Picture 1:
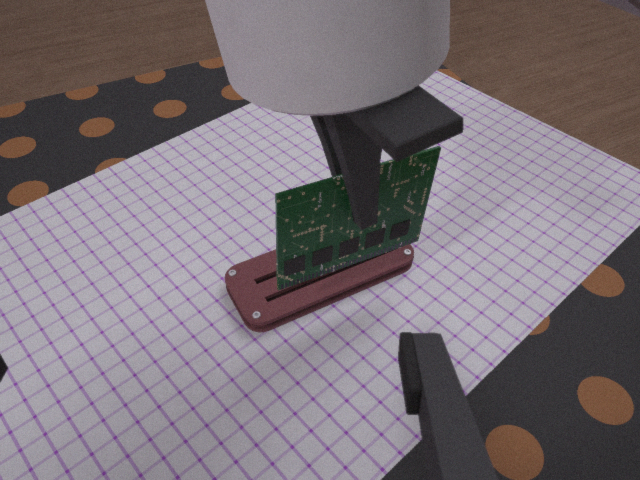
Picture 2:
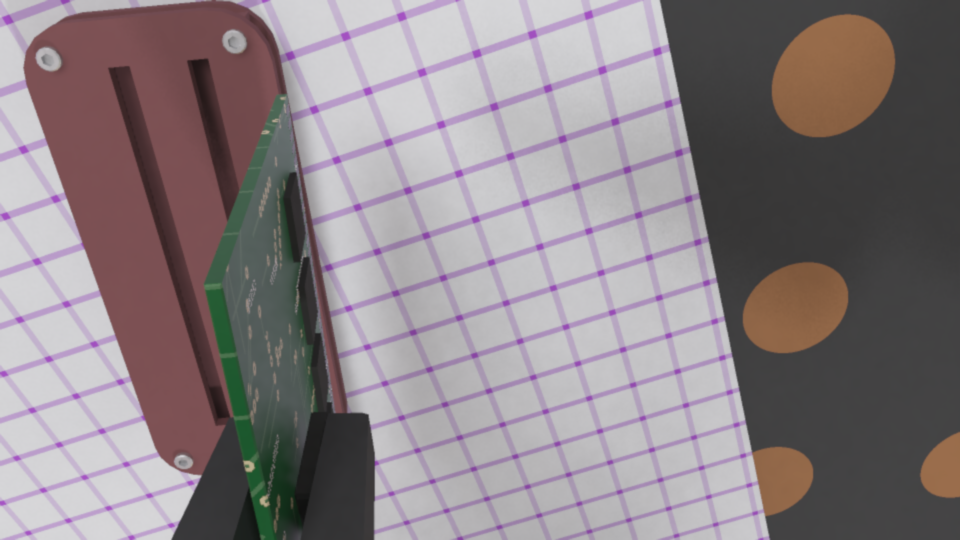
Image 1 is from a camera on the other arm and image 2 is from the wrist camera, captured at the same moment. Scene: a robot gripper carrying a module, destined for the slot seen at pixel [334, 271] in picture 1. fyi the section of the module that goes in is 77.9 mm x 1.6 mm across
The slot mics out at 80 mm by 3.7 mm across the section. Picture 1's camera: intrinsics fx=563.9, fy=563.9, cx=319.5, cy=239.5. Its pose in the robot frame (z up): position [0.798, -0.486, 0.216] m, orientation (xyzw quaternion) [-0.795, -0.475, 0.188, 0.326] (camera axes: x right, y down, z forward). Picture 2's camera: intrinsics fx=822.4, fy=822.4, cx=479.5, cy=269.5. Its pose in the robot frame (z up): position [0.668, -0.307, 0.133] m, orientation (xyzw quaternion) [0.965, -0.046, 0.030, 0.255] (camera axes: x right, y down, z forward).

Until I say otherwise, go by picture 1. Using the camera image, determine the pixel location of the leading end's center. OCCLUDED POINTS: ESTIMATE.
[350, 263]
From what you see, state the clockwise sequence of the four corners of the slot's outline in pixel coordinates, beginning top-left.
[264, 297], [394, 244], [398, 248], [267, 302]
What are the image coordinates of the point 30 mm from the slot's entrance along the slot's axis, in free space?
[335, 232]
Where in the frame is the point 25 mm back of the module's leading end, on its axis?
[355, 228]
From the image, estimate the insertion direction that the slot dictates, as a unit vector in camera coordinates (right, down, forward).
[-0.01, 0.70, 0.72]
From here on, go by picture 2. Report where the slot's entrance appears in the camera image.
[246, 260]
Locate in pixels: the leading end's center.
[315, 312]
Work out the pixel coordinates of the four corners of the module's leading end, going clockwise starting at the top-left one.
[278, 105], [288, 104], [344, 474], [336, 475]
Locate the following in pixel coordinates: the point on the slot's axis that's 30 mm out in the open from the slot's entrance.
[216, 347]
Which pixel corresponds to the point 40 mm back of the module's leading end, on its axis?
[295, 468]
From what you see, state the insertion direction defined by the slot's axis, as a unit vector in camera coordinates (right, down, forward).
[-0.08, -0.49, 0.87]
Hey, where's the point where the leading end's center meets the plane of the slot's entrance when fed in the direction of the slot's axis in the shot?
[326, 253]
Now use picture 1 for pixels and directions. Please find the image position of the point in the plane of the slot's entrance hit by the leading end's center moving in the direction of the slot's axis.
[348, 292]
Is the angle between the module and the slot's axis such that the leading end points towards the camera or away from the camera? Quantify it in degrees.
away, 0.8°
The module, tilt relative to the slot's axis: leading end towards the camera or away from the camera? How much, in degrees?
away, 0.8°
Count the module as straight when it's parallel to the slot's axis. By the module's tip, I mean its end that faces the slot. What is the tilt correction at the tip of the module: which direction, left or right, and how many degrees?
Right, 2.0°
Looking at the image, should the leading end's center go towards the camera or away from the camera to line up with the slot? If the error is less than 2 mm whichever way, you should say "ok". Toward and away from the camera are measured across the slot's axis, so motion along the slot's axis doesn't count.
away
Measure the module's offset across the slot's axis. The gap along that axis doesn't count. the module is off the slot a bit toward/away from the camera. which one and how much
toward, 13.2 mm
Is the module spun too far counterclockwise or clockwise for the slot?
Clockwise
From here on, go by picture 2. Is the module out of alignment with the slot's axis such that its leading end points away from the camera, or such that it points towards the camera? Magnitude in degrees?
away, 1.8°
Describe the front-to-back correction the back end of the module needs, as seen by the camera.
Leaning away from the camera
